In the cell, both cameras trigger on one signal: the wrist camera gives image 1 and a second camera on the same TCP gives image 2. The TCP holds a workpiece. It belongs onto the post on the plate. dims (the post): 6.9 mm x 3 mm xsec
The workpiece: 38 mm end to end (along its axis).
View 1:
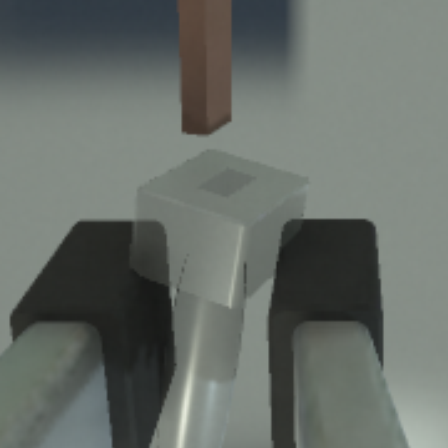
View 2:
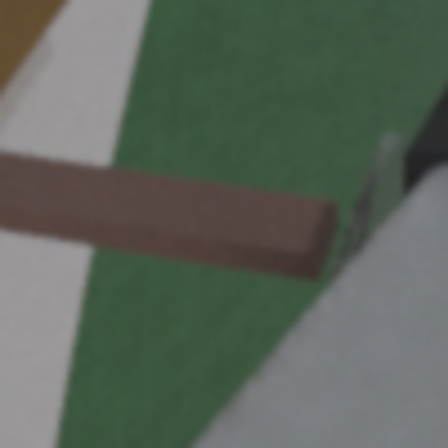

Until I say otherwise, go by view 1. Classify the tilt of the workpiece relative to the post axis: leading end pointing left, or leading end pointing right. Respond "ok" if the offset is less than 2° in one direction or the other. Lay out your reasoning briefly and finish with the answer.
Leading end at (227, 182)
30 mm back along its center line: (192, 420)
If it were straight, that would be at (230, 429)
The difference has a component of 37.7 px left
At about 8.71 px/mm, that's 37.7 / 8.71 = 4.3 mm
Its rear end leans asin(4.3 / 30) = 8° that way, so its leading end points right
Answer: right
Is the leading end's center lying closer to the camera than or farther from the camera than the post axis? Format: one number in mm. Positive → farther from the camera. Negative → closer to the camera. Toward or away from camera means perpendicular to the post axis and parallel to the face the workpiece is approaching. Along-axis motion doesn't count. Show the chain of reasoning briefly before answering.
View 1: leading end at (227, 182), post at (207, 126)
View 2: leading end at (349, 255), post at (328, 240)
Let g be the gap along the axis, d the offset away from view 1's camera, and s the offset to the right in view 1
s ≈ 2.1 mm
In view 1 it looks 5.8 mm out along the axis: 0.96 g - 0.27 d = 5.8
In view 2 it looks 1.7 mm out along the axis: 0.98 g + 0.2 d - 0.07 s = 1.7
Solving: g = 3.6 mm, d = -8.6 mm
Answer: -8.6
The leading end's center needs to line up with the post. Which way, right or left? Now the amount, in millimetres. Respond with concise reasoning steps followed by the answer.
Leading end at (227, 182), post at (207, 126)
Gap along the axis ≈ 3.6 mm
Pushed straight on, it lands at (227, 149)
Its miss has a component of 19.7 px right
Scale that way ≈ 9.45 px/mm
Offset = 19.7 / 9.45 = 2.1 mm
Answer: left, 2.1 mm
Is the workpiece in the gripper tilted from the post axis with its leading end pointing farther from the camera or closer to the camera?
closer
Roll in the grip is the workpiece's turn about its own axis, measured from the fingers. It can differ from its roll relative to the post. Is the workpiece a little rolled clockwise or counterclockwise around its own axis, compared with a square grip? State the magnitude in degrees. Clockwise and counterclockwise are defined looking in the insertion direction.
counterclockwise, 20°
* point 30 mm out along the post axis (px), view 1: (211, 366)
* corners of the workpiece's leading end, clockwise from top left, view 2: (385, 125), (366, 237), (314, 387), (328, 276)
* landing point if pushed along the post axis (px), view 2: (303, 248)
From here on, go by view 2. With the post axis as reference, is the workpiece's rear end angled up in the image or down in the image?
down
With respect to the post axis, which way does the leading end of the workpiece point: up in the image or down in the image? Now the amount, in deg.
up, 7°
